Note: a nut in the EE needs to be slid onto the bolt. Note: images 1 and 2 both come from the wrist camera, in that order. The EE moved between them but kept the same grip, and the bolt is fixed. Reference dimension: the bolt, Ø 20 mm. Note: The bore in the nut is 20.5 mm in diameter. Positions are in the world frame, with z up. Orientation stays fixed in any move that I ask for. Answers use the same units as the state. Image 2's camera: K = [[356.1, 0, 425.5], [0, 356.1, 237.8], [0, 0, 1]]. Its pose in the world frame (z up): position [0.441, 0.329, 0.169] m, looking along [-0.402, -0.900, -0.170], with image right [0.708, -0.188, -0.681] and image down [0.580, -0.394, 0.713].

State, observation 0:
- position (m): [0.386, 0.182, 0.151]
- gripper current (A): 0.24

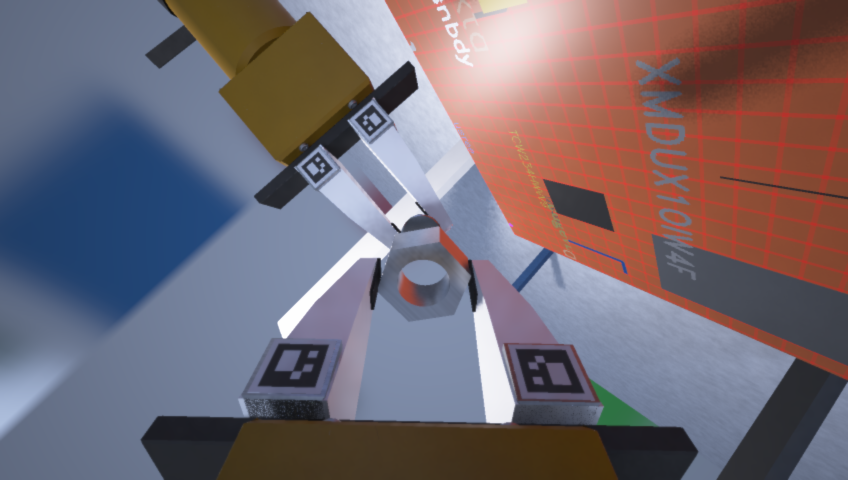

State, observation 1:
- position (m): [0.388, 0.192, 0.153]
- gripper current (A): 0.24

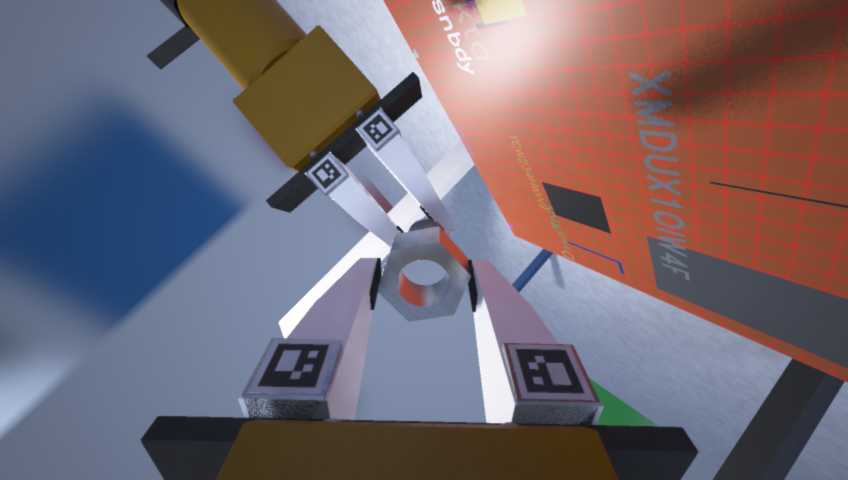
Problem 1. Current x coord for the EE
0.388
